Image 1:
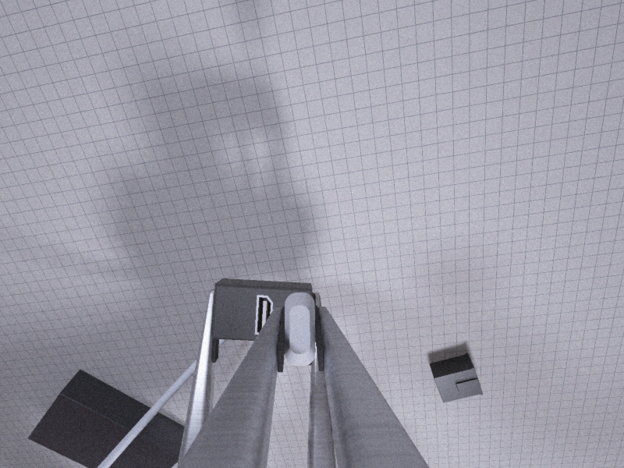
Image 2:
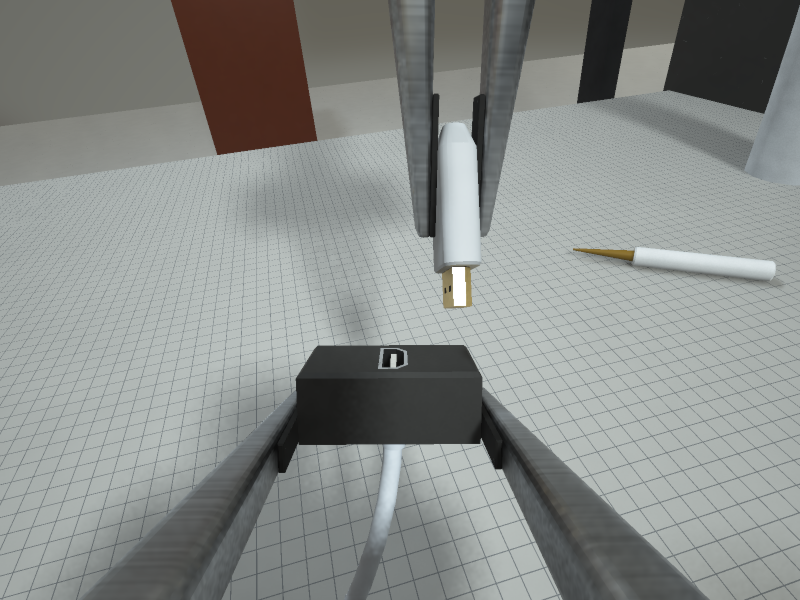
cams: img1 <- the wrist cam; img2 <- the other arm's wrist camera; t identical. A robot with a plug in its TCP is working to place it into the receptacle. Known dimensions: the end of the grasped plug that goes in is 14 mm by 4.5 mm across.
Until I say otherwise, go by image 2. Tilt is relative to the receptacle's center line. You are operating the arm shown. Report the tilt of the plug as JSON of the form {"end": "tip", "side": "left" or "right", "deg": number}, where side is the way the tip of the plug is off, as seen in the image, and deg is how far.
{"end": "tip", "side": "right", "deg": 2.5}

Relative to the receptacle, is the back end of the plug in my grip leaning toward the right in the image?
No

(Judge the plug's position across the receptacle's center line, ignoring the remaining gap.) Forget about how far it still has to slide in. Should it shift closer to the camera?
Yes

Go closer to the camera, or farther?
Closer.

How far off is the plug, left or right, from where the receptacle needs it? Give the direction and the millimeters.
15.2 mm right

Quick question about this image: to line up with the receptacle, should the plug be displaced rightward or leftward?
It should be displaced leftward.

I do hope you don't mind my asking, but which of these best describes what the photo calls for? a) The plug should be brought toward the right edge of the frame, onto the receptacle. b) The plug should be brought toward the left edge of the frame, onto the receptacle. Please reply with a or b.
b

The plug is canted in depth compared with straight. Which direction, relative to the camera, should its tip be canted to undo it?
Away from the camera

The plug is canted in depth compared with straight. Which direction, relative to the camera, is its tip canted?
Toward the camera

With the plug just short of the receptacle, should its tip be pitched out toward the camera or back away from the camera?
Back away from the camera
